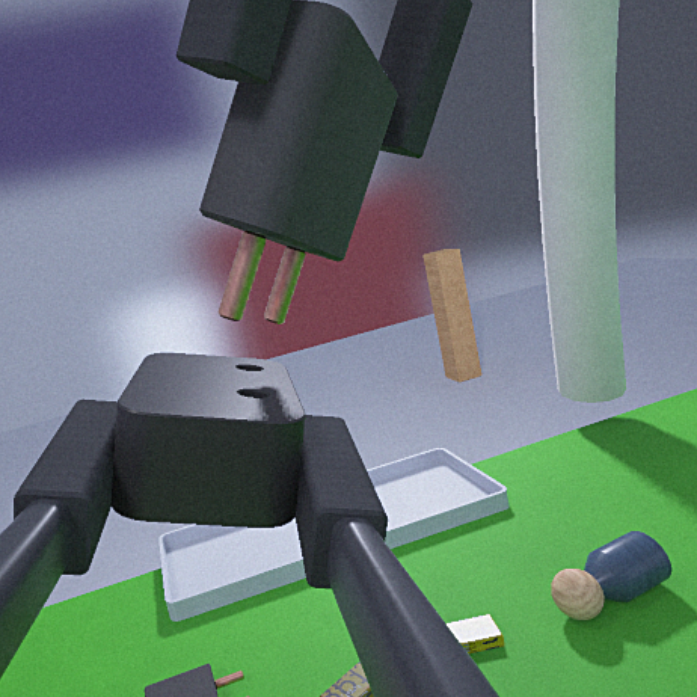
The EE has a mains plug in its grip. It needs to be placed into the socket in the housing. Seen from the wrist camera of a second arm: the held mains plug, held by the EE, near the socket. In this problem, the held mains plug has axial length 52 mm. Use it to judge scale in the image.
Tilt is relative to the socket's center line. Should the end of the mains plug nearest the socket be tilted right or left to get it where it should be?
right
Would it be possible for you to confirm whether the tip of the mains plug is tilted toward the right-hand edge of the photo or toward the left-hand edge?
It is tilted toward the left-hand edge.
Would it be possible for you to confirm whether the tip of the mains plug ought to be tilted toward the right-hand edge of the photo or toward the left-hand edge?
It ought to be tilted toward the right-hand edge.
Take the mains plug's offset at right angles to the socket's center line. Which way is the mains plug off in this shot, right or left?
It's off to the left.
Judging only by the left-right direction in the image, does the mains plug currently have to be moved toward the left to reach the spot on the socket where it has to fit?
No
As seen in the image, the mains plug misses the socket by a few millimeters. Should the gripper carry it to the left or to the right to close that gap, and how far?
To the right, 1 mm
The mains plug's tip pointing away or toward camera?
toward
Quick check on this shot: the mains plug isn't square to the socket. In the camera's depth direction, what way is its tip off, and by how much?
Toward the camera, 2°
